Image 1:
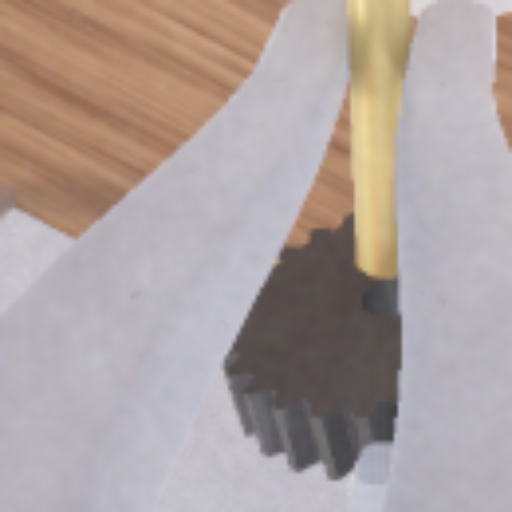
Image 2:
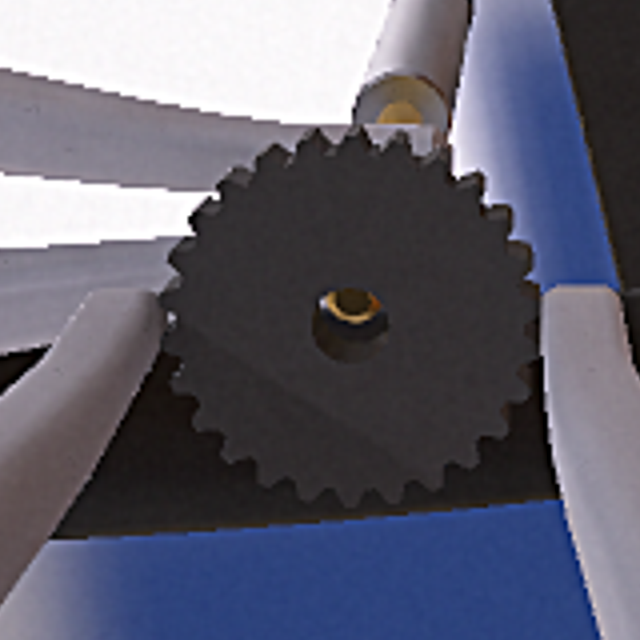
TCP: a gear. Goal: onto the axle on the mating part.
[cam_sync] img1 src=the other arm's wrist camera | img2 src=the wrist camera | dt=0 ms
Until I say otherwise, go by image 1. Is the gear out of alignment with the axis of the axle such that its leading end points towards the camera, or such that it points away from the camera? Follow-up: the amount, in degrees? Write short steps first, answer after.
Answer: Leading end at (397,294)
10 mm back along its center line: (417,374)
If it were straight, that would be at (399,376)
The difference has a component of 0.4 px away from the camera
At about 5.8 px/mm, that's 0.4 / 5.8 = 0.1 mm
Its tail end leans asin(0.1 / 10) = 1° that way, so its leading end points towards the camera
So: 1° towards
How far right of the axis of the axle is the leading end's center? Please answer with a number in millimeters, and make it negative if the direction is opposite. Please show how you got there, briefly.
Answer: Leading end at (397,294), axle at (386,269)
Gap along the axis ≈ 3.6 mm
Pushed straight on, it lands at (397,264)
Its miss has a component of 10.2 px right
Scale that way ≈ 9.85 px/mm
Offset = 10.2 / 9.85 = 1.0 mm
So: 1.0
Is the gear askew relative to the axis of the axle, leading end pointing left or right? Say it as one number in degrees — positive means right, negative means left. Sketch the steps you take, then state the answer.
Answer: Leading end at (397,294)
10 mm back along its center line: (417,374)
If it were straight, that would be at (399,376)
The difference has a component of 17.7 px right
At about 9.53 px/mm, that's 17.7 / 9.53 = 1.9 mm
Its tail end leans asin(1.9 / 10) = 11° that way, so its leading end points left
So: -11
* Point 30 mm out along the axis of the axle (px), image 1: (393,509)
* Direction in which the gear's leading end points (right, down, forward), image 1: [-0.19, -0.92, -0.35]
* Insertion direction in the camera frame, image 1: [0.00, -0.94, -0.34]
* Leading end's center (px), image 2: (357,306)
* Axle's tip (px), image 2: (352,300)
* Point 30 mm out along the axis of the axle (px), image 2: (312,446)
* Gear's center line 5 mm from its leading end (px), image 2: (352,319)
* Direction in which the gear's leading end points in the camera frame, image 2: [0.01, -0.22, 0.98]
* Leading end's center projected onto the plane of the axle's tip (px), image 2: (361,291)
